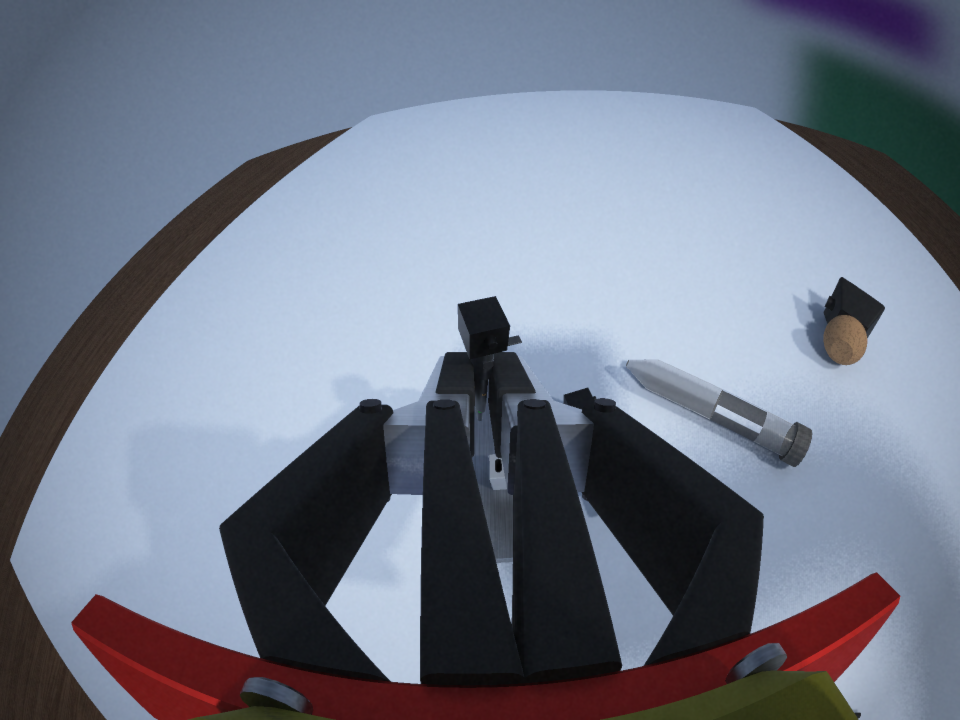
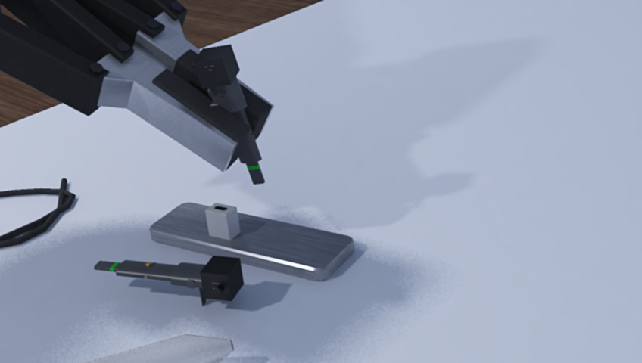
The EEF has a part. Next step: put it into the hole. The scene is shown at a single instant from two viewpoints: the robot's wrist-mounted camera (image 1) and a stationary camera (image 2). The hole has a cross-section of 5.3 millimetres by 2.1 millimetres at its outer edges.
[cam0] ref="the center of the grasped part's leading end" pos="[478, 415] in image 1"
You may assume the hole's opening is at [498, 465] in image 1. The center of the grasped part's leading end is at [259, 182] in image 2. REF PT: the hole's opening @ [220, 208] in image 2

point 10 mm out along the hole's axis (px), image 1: [495, 453]
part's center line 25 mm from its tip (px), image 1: [480, 379]
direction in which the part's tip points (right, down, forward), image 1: [0.00, 0.57, 0.82]
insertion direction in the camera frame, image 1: [0.17, 0.64, 0.75]
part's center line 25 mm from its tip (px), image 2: [239, 127]
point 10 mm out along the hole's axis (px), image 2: [217, 185]
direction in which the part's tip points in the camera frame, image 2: [0.26, 0.81, 0.52]
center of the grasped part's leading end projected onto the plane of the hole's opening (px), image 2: [262, 208]
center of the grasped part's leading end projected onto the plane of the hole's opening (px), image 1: [482, 431]
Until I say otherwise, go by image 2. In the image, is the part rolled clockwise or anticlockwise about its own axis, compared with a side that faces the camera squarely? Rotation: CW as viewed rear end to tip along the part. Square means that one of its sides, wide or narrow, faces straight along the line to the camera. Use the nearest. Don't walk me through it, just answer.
clockwise
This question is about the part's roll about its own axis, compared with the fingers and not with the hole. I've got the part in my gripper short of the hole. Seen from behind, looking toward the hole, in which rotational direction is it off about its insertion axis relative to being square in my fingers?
Counter-clockwise
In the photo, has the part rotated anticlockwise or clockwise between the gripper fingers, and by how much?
It has rotated 17° anticlockwise between the fingers.
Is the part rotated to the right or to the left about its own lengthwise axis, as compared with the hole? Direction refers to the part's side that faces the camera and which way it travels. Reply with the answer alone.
right
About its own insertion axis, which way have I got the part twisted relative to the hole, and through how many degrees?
Counterclockwise, through 17 degrees.
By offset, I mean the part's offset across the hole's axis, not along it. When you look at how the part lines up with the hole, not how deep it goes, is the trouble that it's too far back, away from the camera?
No
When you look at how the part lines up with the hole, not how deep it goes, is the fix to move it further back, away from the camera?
Yes
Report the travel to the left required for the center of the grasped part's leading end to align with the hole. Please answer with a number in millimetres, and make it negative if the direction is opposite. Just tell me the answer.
16.1
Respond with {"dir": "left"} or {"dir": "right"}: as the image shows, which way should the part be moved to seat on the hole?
{"dir": "left"}
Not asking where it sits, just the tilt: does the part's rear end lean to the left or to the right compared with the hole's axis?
left
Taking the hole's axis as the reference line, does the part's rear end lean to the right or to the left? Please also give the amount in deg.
left, 11°
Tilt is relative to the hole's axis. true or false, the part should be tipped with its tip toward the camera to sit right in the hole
true
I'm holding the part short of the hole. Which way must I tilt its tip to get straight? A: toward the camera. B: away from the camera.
A
